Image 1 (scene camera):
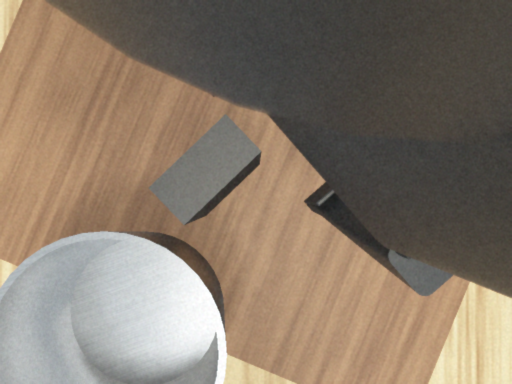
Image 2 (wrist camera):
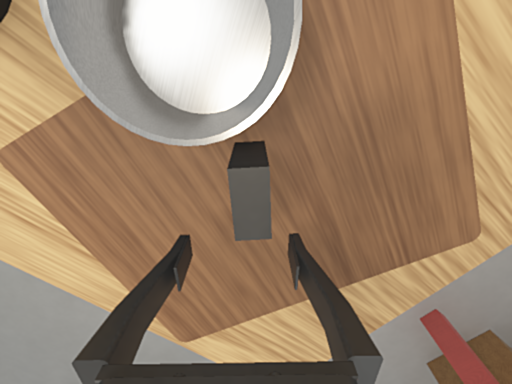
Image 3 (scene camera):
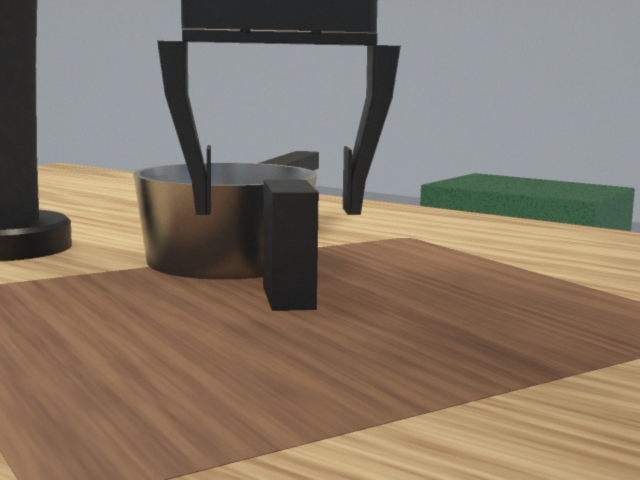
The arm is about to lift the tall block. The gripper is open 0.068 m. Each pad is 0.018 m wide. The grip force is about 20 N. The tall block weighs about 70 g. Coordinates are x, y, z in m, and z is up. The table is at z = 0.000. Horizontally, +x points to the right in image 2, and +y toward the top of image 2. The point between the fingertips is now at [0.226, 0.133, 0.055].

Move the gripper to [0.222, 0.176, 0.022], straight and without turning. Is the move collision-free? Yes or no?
Yes

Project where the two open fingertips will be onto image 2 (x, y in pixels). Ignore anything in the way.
[190, 170] and [280, 170]

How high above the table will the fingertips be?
0.022 m

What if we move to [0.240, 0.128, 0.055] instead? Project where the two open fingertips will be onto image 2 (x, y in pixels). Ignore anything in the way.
[212, 250] and [307, 248]

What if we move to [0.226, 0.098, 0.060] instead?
[195, 286] and [286, 285]

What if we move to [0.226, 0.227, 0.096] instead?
[139, 112] and [315, 111]

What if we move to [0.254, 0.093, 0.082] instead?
[231, 317] and [331, 315]

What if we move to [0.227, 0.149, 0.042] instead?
[194, 215] and [288, 214]

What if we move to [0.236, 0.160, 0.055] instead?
[203, 211] and [306, 210]
